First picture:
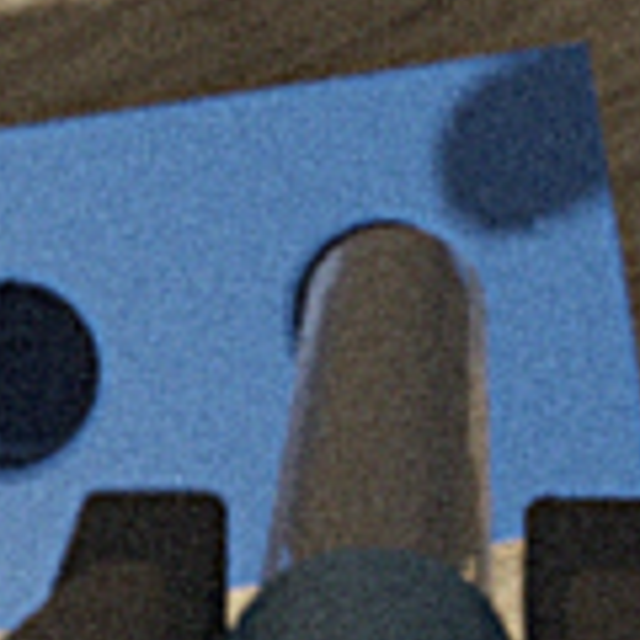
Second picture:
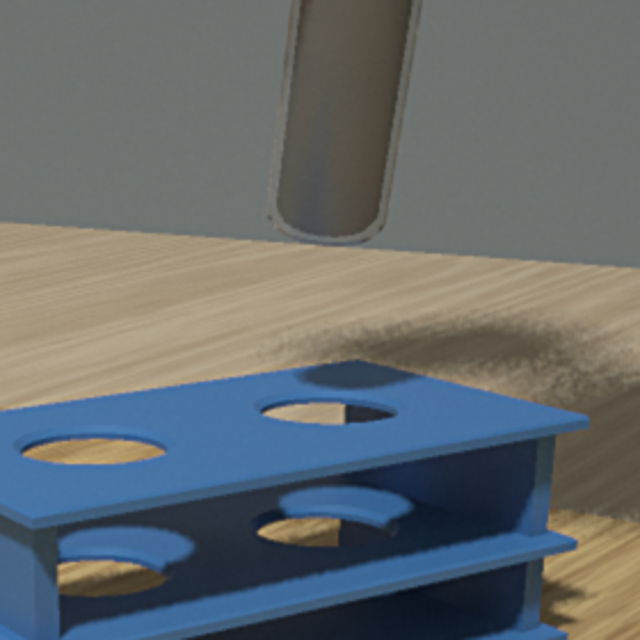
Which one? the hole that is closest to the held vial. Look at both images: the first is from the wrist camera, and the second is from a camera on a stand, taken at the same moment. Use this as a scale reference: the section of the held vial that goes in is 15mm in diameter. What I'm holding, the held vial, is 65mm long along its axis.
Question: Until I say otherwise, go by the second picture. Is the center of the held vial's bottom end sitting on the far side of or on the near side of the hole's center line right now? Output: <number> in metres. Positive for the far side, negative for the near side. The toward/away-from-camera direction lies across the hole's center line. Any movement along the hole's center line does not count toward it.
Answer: 0.003
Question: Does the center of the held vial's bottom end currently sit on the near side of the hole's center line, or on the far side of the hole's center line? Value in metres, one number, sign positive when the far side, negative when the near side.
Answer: 0.003
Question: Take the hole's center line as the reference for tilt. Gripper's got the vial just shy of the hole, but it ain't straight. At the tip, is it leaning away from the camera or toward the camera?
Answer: Away
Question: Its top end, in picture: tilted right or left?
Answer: right
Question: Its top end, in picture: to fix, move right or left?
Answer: left
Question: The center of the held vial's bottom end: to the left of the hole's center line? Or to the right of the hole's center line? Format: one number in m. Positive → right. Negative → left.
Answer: -0.001
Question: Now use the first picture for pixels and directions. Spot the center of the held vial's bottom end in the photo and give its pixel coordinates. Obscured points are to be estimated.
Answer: [397, 305]
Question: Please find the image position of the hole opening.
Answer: [385, 313]
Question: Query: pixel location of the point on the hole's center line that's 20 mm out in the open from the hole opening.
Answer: [395, 338]
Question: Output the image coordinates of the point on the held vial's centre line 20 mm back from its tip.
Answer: [389, 418]
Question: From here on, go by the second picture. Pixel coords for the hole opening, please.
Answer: [329, 406]
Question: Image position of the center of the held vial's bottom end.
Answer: [325, 222]
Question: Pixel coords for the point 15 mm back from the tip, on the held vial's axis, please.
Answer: [341, 106]
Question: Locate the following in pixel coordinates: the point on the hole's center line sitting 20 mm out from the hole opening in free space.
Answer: [336, 248]
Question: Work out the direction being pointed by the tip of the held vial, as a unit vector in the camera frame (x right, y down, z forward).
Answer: [-0.03, 0.76, 0.65]
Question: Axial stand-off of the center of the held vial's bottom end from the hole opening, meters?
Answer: 0.023 m
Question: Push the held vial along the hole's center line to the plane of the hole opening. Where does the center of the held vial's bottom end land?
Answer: [318, 401]
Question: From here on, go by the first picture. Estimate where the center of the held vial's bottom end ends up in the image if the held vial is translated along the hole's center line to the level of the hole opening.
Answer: [385, 281]
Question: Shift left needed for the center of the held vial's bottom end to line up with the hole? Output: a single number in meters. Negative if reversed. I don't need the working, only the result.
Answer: 0.000
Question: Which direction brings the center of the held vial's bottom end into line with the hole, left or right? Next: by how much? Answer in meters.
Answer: 0.000 m
